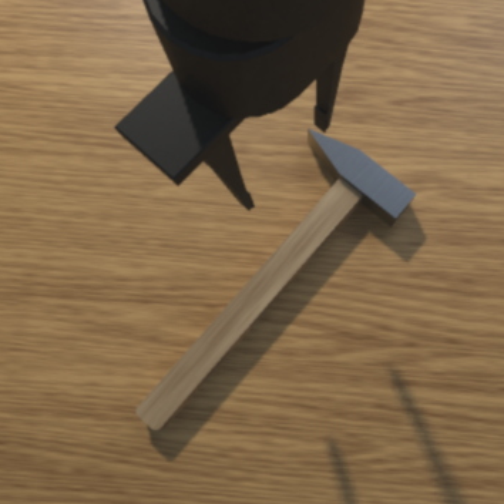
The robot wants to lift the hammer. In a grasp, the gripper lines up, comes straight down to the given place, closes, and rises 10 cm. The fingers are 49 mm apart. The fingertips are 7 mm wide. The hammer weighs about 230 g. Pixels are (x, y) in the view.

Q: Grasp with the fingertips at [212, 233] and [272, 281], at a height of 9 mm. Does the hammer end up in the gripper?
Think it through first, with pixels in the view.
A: Way in: a finger hits the hammer at [269, 284].
Answer: No.
